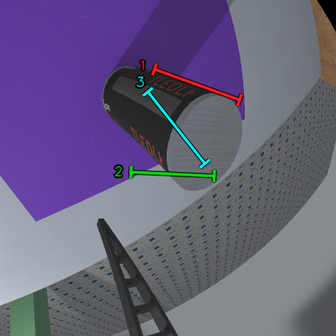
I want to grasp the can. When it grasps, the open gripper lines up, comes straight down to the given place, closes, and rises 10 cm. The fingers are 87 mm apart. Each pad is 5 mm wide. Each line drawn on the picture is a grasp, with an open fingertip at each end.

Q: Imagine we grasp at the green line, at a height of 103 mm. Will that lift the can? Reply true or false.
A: false
